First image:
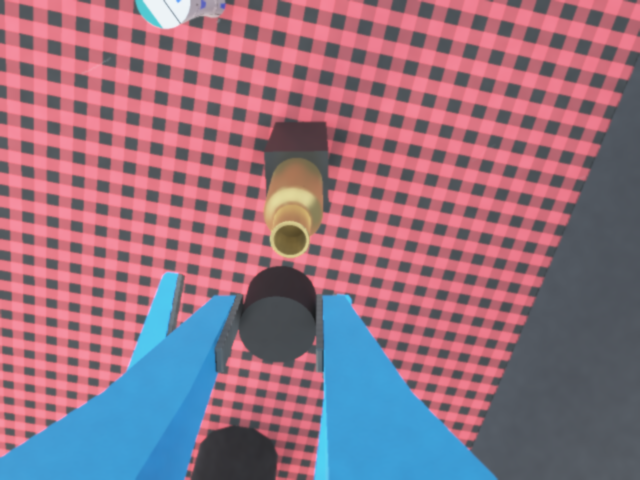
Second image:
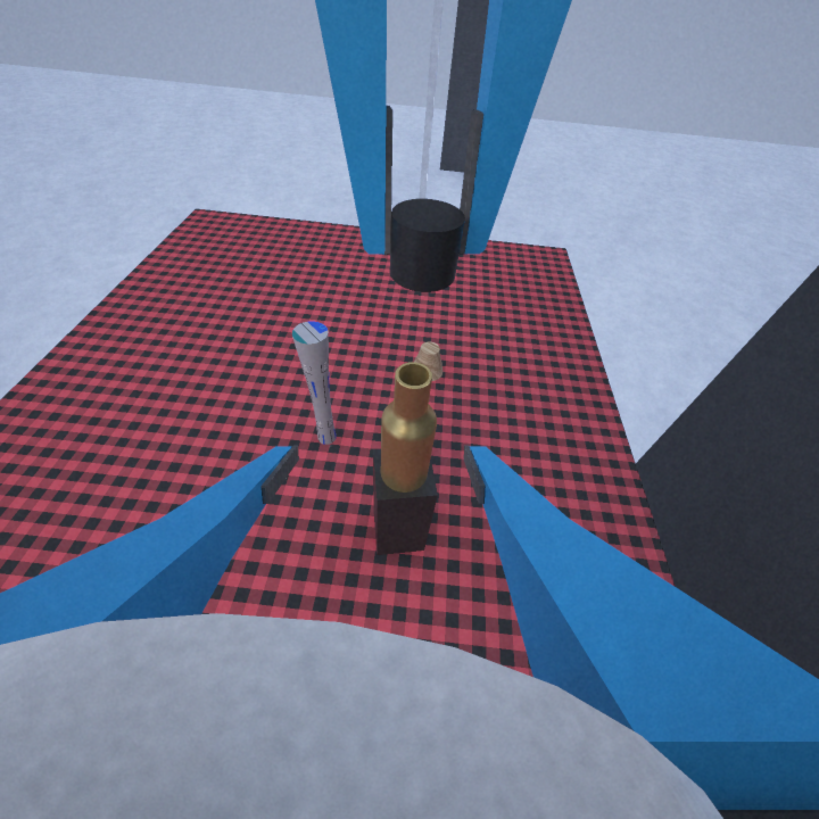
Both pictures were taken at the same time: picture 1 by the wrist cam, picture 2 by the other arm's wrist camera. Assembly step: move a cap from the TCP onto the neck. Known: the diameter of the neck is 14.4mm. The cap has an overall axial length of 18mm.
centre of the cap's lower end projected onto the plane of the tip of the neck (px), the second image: [412, 373]

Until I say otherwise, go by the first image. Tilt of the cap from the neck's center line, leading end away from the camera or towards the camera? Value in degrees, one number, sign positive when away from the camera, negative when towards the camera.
0.0
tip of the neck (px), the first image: [290, 240]
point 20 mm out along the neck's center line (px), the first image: [287, 264]
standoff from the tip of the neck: 42 mm
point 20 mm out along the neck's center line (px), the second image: [417, 333]
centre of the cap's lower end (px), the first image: [281, 296]
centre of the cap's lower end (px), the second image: [422, 273]
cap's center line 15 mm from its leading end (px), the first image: [278, 324]
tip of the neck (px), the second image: [413, 374]
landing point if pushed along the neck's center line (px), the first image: [288, 238]
